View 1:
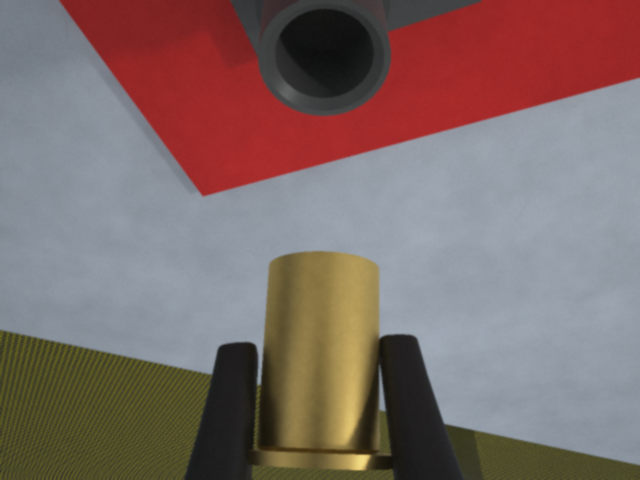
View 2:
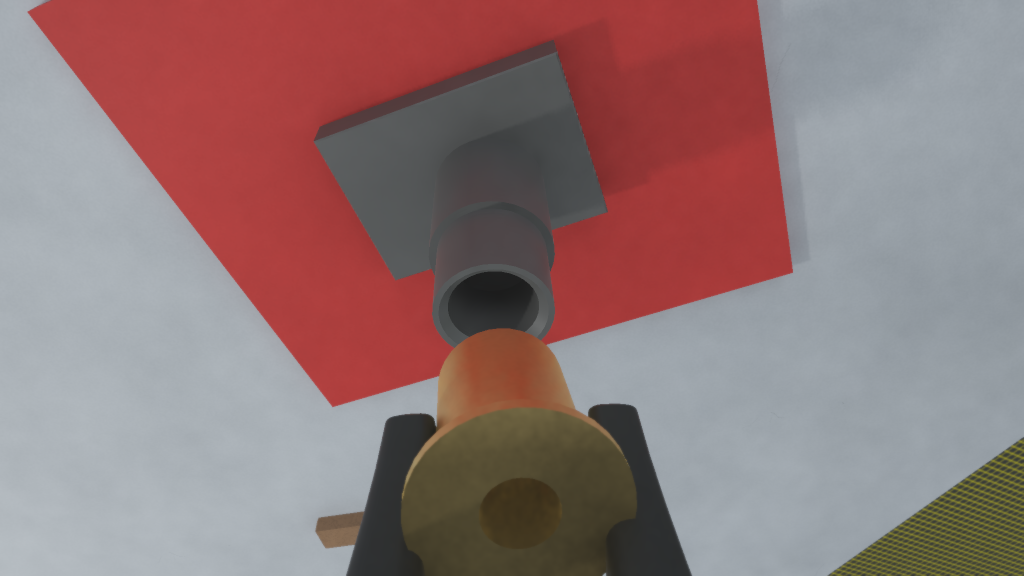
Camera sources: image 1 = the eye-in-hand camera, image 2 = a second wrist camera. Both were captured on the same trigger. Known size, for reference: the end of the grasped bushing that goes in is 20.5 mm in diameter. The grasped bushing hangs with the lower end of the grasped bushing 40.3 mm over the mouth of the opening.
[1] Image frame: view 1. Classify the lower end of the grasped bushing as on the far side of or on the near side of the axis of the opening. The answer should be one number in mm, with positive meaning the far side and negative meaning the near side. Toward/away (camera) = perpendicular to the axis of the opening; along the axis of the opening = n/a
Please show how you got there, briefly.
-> View 1: tip at x=323, y=269, opening at x=324, y=61
View 2: tip at x=500, y=387, opening at x=493, y=313
Let g be the gap along the axis, d the offset away from view 1's camera, and s the offset to the right in view 1
s ≈ -1.3 mm
In view 1 it looks 36.6 mm out along the axis: 0.53 g + 0.85 d + 0.01 s = 36.6
In view 2 it looks 12.0 mm out along the axis: 0.64 g - 0.77 d + 0.02 s = 12.0
Solving: g = 40.3 mm, d = 17.9 mm
Answer: 17.9
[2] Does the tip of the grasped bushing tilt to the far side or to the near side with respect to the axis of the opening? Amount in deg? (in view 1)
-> 20° to the near side
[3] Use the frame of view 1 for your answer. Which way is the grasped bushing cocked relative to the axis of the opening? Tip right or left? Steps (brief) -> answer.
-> Tip at x=323, y=269
30 mm back along its center line: x=318, y=441
If it were straight, that would be at x=327, y=428
The difference has a component of 10.8 px left
At about 6.3 px/mm, that's 10.8 / 6.3 = 1.7 mm
Its tail end leans asin(1.7 / 30) = 3° that way, so its tip points right
Answer: Right
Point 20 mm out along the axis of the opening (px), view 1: x=326, y=121
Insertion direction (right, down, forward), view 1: [-0.01, -0.77, 0.64]
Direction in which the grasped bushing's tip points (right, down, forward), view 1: [0.03, -0.94, 0.34]
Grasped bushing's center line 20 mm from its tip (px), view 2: x=510, y=452
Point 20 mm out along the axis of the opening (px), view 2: x=495, y=377
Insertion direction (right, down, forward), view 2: [-0.04, -0.61, 0.79]
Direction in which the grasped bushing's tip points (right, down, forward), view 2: [-0.09, -0.30, 0.95]
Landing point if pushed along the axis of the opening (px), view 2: x=495, y=247
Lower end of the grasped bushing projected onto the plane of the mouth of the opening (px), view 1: x=320, y=130
